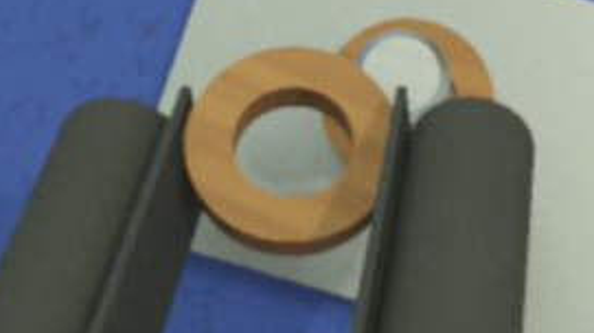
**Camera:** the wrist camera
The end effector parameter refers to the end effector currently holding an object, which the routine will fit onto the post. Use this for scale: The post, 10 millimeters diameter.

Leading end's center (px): x=294, y=160
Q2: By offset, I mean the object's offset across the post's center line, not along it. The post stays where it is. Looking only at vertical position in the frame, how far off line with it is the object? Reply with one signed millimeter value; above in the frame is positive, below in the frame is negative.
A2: -10 mm
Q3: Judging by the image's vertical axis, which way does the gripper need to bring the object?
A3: Up
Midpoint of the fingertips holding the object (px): x=301, y=136
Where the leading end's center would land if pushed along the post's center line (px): x=300, y=166
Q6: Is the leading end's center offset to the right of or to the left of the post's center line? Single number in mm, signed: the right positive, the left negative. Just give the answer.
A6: -10
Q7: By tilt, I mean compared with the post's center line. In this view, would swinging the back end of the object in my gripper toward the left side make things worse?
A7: No
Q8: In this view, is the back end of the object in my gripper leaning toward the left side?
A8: No
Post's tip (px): x=400, y=74
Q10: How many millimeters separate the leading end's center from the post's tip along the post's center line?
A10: Can't tell exactly from nearly end-on: roughly 0 to 11 mm. A look from the side would settle it.
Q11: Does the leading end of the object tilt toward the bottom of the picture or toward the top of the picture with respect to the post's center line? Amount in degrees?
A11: 15 deg down
